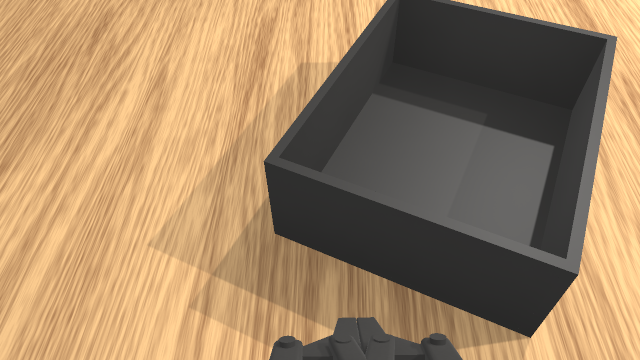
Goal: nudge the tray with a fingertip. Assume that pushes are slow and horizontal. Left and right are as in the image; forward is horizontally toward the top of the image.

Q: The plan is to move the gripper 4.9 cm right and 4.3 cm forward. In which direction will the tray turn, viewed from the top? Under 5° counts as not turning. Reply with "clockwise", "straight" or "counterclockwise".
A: counterclockwise
